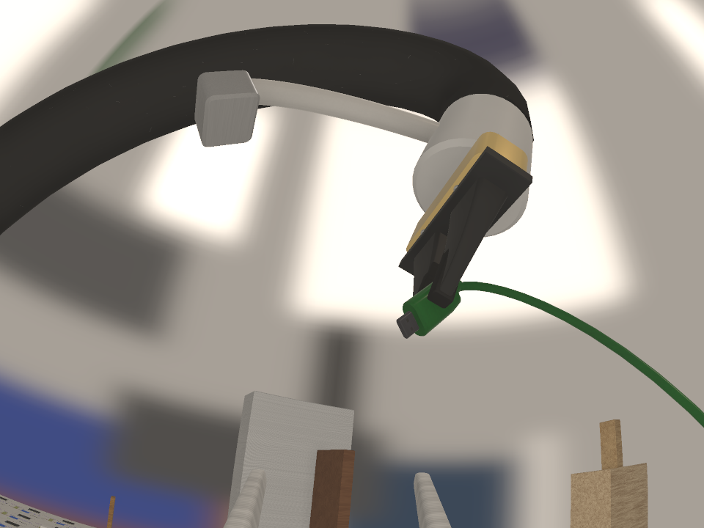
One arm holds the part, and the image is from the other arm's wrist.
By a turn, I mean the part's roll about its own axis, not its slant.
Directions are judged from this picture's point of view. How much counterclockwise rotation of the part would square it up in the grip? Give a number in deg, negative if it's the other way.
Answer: 22
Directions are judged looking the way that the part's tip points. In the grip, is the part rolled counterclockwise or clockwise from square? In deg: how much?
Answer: Counterclockwise, 22°
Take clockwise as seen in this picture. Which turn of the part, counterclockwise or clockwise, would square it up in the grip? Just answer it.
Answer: Counterclockwise
